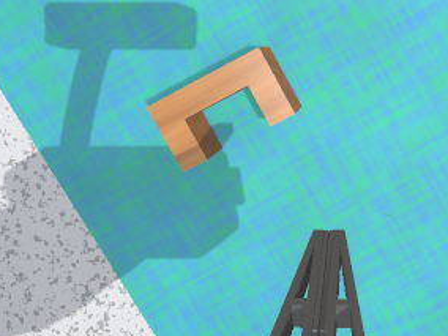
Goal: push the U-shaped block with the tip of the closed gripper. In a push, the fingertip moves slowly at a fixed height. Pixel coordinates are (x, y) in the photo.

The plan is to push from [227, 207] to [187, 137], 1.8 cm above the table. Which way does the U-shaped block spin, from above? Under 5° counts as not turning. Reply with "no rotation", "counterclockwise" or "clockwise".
clockwise

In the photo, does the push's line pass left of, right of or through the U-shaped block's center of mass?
Left of it

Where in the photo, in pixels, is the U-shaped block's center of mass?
[224, 100]

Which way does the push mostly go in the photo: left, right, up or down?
up
